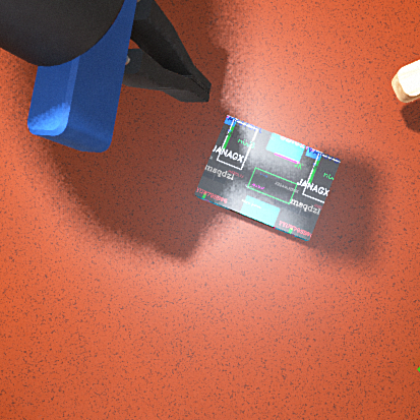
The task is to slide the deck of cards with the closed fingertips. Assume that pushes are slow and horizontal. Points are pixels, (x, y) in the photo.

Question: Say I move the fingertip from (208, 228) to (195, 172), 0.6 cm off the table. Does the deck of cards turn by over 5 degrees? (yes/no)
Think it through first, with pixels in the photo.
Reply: In the photo, it goes mostly up.
The center of mass is at (267, 179).
The push's line passes left of the center of mass.
Pushing up, left of the center of mass, turns it clockwise.
Answer: yes
